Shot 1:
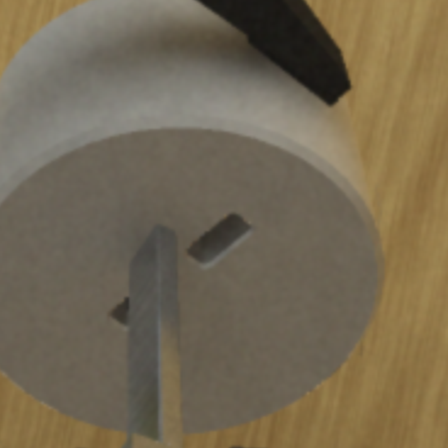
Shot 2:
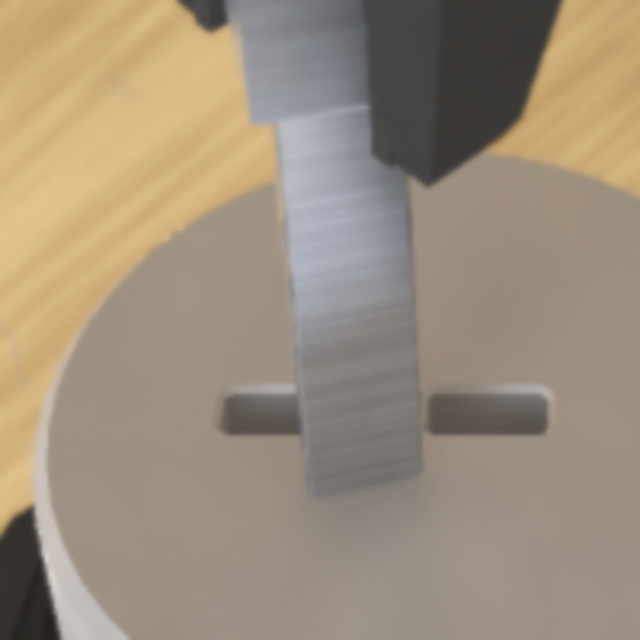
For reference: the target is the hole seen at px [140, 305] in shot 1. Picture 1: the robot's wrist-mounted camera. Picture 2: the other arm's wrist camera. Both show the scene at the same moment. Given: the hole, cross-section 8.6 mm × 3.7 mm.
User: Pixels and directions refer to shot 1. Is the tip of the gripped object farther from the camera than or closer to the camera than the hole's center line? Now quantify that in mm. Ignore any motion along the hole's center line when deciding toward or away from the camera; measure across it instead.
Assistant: 10 mm closer
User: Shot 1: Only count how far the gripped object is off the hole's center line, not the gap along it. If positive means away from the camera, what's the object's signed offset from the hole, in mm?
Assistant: -10 mm
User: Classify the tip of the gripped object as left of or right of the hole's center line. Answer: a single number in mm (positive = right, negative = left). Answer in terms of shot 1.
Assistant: 1
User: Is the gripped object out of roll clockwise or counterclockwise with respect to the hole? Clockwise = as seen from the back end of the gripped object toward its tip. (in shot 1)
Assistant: counterclockwise
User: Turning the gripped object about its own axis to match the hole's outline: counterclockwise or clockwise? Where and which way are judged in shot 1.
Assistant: clockwise
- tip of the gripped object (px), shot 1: [152, 247]
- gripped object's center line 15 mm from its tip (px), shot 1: [153, 336]
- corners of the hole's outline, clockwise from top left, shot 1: [107, 316], [153, 278], [174, 293], [128, 330]
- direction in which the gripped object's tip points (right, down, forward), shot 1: [-0.06, -0.48, 0.87]
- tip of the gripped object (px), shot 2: [363, 473]
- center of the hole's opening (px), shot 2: [486, 409]
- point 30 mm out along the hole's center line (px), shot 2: [481, 62]
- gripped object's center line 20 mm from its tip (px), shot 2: [347, 248]
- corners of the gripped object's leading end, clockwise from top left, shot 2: [303, 469], [416, 445], [424, 477], [309, 503]
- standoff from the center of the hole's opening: 0 mm
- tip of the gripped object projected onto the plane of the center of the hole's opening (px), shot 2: [363, 475]
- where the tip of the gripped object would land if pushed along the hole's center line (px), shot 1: [152, 246]
